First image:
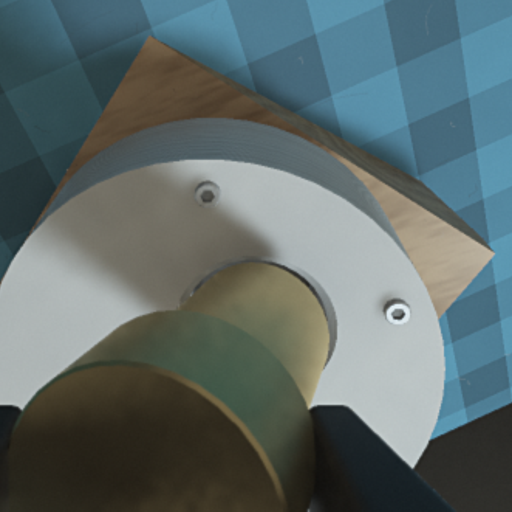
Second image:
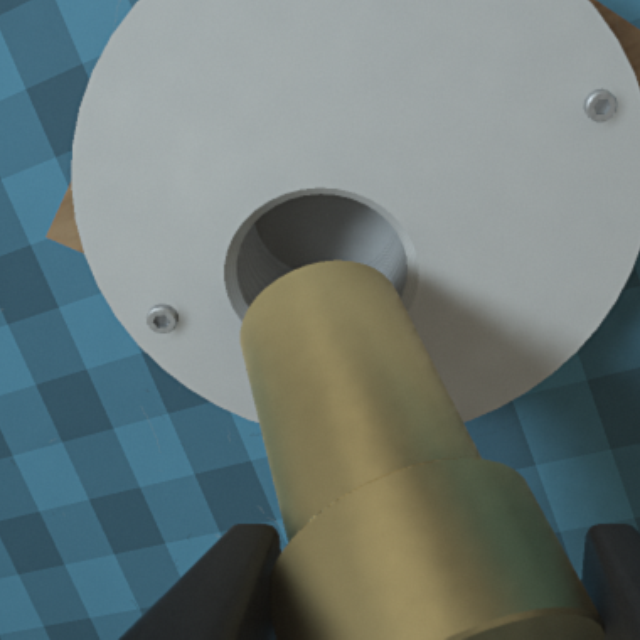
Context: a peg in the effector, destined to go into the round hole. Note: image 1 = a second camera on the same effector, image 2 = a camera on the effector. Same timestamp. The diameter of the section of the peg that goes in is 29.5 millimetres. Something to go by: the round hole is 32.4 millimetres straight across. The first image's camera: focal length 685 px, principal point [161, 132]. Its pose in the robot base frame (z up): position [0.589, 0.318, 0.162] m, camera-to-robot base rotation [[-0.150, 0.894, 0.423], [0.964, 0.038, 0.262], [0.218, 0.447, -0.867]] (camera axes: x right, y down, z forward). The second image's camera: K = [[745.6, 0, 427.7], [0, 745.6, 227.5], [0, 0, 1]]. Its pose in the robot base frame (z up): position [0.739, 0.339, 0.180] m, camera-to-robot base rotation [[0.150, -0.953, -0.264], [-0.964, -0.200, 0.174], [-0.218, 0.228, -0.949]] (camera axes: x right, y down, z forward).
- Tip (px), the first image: [257, 331]
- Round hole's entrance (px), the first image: [254, 329]
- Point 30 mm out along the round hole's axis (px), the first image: [259, 419]
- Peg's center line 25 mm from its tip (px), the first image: [226, 379]
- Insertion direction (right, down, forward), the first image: [0.10, -0.27, 0.96]
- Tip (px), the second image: [322, 325]
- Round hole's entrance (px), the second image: [322, 277]
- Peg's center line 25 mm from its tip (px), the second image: [362, 432]
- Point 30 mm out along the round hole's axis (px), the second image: [318, 371]
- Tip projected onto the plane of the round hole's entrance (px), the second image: [323, 300]
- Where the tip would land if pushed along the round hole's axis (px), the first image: [256, 309]

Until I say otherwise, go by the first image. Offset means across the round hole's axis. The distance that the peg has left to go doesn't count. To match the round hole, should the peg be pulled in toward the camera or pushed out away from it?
Pushed out

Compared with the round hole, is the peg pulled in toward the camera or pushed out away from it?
Pulled in

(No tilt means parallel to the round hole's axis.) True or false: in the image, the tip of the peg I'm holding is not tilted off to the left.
True

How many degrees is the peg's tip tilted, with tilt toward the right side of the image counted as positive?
14°

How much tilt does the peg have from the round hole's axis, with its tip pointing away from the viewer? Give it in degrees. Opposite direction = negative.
+13

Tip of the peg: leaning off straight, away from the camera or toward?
Away

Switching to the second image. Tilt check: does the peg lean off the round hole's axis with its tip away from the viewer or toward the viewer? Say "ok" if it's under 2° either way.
Toward

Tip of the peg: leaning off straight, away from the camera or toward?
Toward
